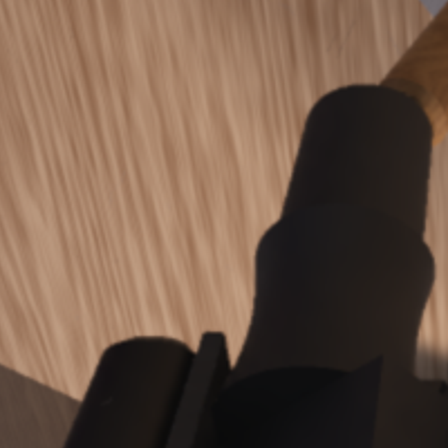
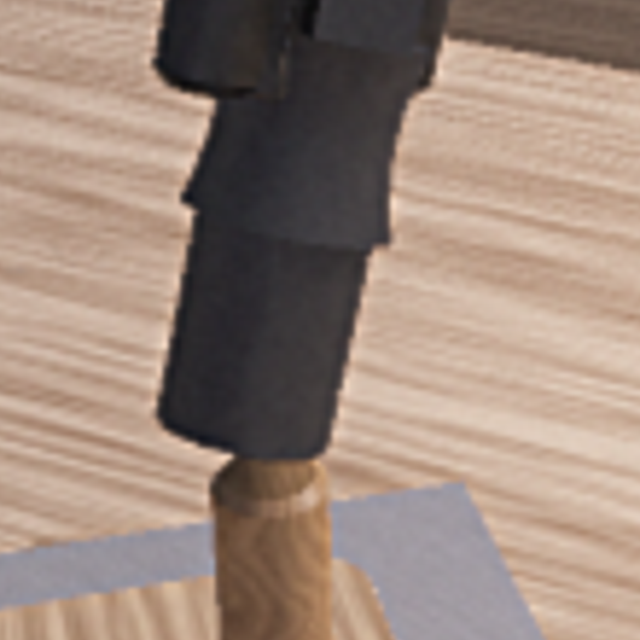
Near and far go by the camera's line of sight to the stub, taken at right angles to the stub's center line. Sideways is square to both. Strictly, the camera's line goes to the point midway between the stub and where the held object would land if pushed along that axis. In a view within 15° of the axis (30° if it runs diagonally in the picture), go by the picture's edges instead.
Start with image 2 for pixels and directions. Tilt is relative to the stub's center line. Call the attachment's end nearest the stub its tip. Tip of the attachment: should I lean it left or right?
Right.

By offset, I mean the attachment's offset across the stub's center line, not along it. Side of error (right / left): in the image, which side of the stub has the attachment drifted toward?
Left

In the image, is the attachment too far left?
Yes

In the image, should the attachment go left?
No

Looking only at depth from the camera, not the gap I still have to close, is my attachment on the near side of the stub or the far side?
It's on the near side.

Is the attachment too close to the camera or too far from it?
Too close

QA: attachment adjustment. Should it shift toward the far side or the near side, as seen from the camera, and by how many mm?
Far side, 1.3 mm

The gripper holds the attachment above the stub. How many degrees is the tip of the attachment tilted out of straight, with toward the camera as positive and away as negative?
+17°
